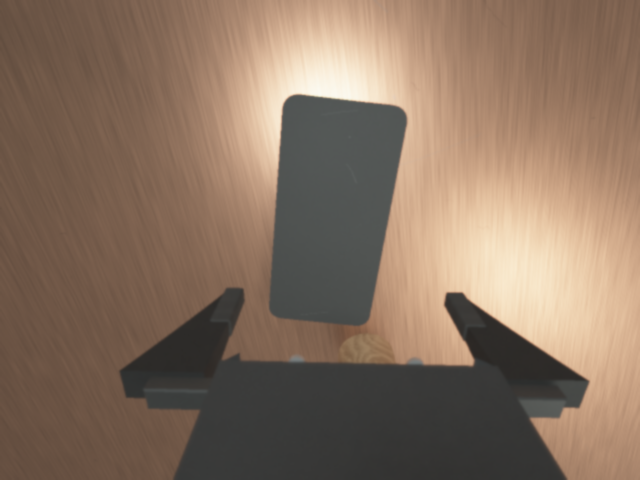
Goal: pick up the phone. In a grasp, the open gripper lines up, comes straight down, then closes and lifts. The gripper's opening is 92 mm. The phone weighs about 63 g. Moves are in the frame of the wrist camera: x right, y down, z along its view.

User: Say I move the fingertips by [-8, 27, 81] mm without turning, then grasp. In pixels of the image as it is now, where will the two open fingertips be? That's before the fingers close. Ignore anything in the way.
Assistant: [257, 316] and [392, 318]

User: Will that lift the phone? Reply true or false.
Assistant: false
